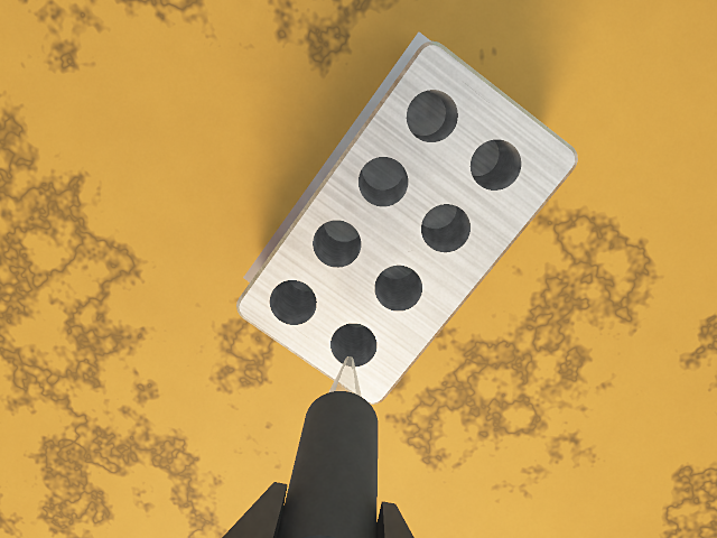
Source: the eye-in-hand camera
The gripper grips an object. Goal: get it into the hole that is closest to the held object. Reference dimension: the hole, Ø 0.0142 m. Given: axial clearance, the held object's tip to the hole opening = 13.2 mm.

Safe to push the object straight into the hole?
Yes. It's lined up and straight, so guide it straight in.
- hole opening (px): [353, 345]
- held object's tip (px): [349, 360]
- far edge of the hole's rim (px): [351, 366]
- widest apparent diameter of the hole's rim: 47 px
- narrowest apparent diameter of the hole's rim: 43 px
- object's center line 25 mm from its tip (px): [344, 401]
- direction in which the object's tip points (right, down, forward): [0.04, -0.26, 0.96]
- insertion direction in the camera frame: [0.04, -0.25, 0.97]
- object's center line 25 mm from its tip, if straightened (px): [344, 400]
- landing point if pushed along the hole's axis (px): [351, 342]
